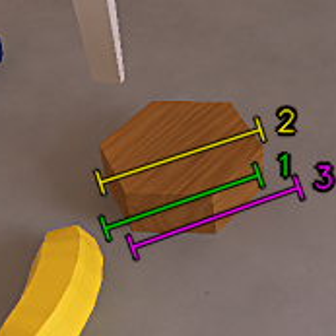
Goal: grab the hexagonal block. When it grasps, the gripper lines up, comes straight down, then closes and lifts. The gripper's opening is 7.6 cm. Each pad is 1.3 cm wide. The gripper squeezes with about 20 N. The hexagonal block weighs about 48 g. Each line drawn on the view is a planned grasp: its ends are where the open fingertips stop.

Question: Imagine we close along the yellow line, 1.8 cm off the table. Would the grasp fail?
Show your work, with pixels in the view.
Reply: Open fingertips: (100, 182) and (260, 129)
Way in: clear.
The fingers overlap it by 0.5 cm from their tips.
Width at the pads: 6.3 cm
Once gripped, the pads press on it head-on.
Weight: about 48 g
Center of mass: (183, 164), 0.1 cm horizontally from the middle of where it's gripped
The pads can hold that.
Answer: No.
